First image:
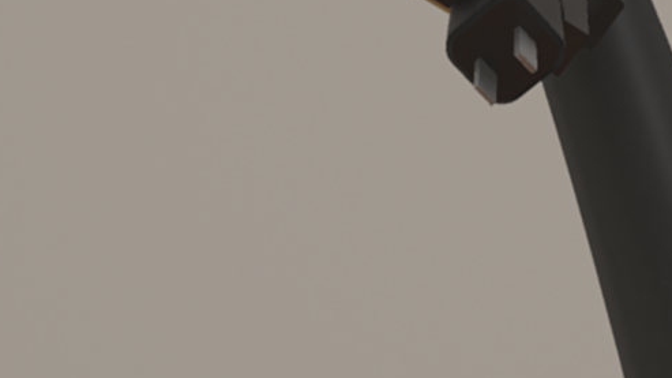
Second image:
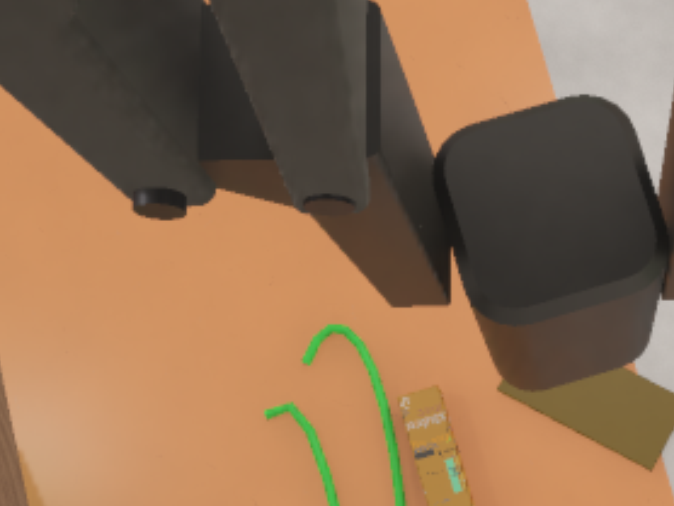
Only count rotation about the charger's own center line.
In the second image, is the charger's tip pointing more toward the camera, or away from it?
Away
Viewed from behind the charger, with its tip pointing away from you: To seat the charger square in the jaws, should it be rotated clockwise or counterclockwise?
Clockwise
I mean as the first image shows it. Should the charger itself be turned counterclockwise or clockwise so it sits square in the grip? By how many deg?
15 degrees counterclockwise
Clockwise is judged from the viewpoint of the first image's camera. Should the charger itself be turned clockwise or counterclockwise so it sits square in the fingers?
Counterclockwise
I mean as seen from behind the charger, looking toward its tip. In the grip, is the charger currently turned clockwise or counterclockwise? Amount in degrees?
15 degrees counterclockwise
